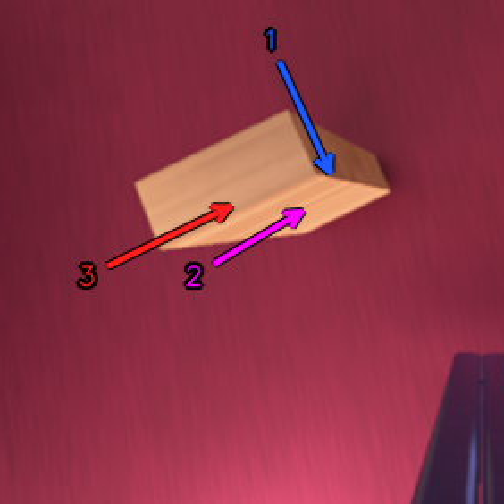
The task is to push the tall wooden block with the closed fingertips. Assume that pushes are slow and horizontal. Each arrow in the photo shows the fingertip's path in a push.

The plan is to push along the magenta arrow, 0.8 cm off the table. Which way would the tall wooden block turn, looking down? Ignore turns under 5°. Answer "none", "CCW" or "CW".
none
